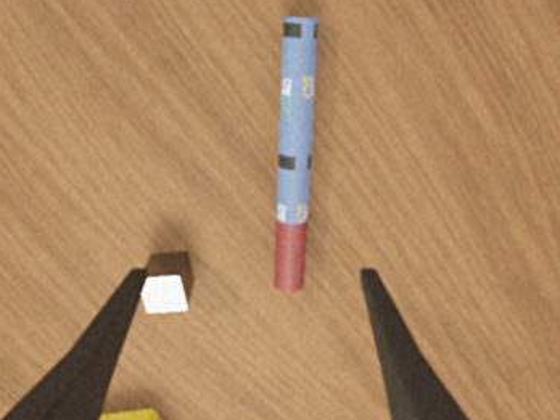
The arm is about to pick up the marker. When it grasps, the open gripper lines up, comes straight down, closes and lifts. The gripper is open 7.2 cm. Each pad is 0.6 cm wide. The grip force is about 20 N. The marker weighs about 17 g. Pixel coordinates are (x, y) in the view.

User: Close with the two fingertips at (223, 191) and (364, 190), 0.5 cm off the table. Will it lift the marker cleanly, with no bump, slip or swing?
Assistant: Yes.
